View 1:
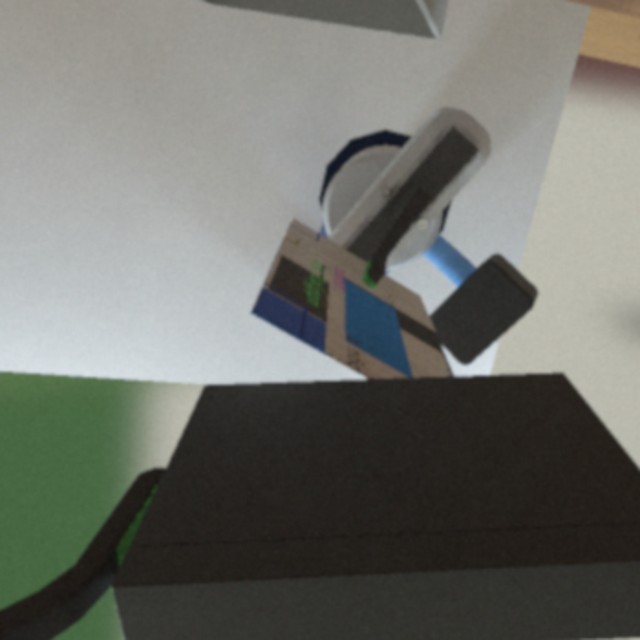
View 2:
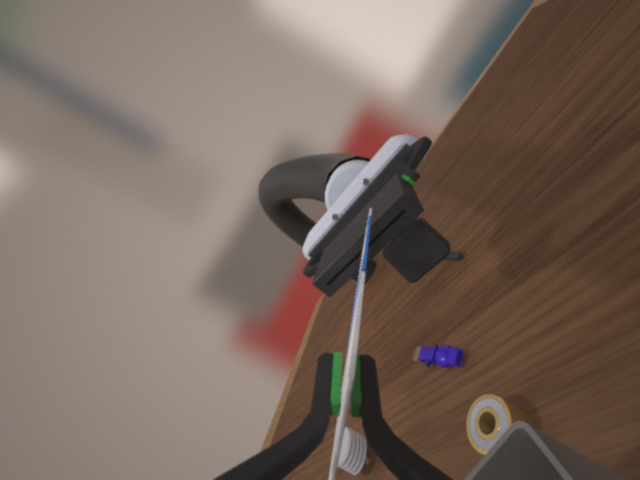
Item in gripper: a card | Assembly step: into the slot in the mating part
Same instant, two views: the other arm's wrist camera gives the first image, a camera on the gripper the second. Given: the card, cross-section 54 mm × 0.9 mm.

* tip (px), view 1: [371, 379]
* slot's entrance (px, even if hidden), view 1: [386, 406]
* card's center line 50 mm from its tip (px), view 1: [361, 293]
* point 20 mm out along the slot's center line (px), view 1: [378, 355]
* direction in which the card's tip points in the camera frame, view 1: [0.05, 0.31, -0.95]
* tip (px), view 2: [361, 263]
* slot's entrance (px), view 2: [362, 251]
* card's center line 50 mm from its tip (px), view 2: [351, 341]
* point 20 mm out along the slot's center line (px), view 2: [360, 273]
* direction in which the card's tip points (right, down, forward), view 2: [0.20, -0.40, 0.90]
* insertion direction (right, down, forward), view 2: [0.18, -0.42, 0.89]
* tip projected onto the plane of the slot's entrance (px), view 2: [362, 256]
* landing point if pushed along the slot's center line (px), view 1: [373, 397]

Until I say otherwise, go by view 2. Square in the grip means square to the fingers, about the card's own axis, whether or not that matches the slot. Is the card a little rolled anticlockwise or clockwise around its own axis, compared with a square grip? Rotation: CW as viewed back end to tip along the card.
clockwise

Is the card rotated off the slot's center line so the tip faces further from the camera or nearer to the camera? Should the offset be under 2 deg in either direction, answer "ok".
ok

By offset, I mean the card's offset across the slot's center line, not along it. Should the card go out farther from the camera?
No

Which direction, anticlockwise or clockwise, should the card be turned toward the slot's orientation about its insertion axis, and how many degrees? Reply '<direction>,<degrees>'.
clockwise,33.8

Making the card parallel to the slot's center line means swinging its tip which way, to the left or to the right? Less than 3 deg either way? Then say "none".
none

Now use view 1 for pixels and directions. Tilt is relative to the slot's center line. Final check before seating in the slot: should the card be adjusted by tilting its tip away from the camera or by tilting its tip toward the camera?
It should be adjusted by tilting its tip 1.6° away from the camera.

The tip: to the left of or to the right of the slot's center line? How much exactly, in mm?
left, 2.1 mm

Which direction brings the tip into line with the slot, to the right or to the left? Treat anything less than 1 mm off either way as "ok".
right

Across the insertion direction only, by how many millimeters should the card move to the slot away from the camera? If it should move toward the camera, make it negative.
+2.3 mm

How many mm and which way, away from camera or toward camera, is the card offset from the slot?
2.3 mm toward the camera.
